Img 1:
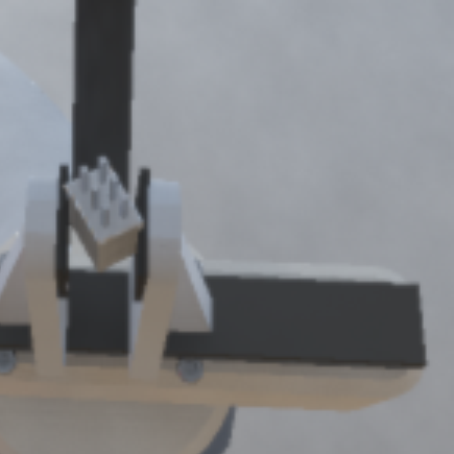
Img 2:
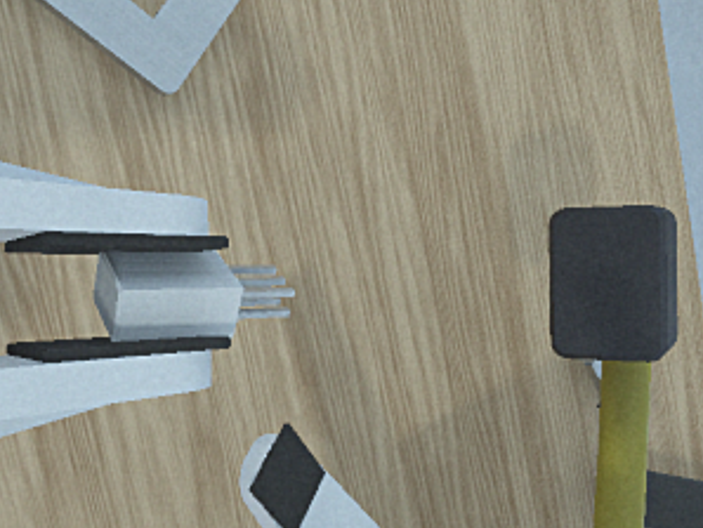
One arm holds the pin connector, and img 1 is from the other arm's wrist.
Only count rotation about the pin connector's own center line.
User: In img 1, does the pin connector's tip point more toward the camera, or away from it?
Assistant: Toward

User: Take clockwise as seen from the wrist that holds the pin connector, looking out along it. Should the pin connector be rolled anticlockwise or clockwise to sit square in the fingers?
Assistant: Anticlockwise
